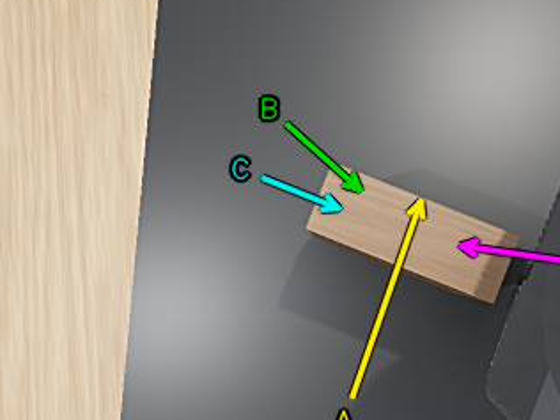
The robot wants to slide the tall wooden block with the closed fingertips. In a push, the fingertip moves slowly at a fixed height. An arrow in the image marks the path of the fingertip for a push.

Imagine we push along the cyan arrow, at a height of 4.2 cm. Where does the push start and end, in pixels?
From [263, 178] to [338, 208]

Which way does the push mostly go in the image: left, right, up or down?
right

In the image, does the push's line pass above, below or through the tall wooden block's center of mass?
Through it

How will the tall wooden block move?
It slides along with almost no turn.
